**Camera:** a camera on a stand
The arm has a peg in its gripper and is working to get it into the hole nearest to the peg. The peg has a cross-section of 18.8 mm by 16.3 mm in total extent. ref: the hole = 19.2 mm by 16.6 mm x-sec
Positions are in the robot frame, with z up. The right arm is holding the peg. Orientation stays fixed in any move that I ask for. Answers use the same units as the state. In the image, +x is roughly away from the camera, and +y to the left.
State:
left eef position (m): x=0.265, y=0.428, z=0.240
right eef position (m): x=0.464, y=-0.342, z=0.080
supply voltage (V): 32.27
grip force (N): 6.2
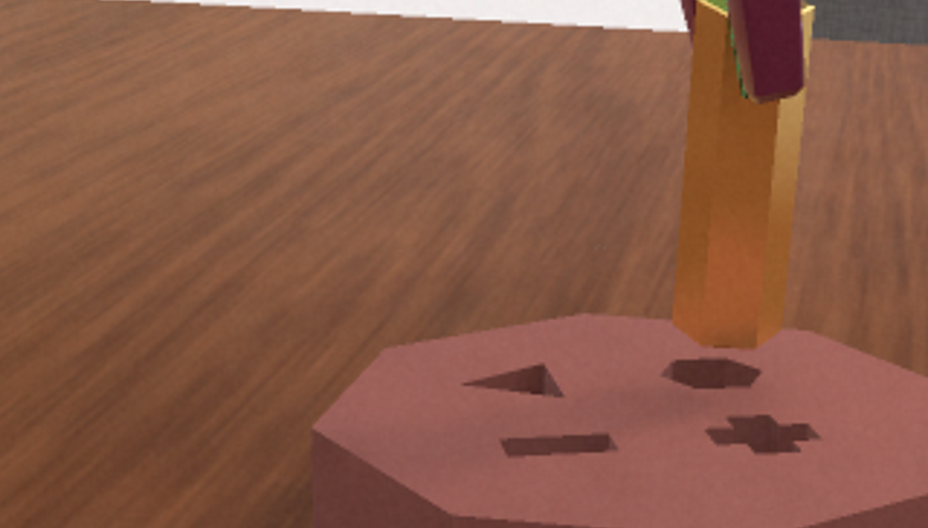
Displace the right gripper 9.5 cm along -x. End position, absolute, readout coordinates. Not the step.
x=0.369, y=-0.342, z=0.080
